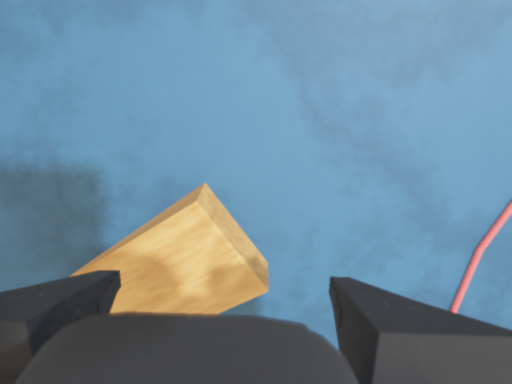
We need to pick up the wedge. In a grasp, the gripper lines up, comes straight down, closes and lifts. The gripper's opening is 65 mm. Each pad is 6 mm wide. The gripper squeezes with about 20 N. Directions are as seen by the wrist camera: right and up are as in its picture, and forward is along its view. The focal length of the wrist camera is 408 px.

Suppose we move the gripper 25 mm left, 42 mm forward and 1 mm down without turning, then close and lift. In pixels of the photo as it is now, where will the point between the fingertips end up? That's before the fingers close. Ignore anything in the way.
(173, 260)

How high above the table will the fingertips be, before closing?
36 mm

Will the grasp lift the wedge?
No
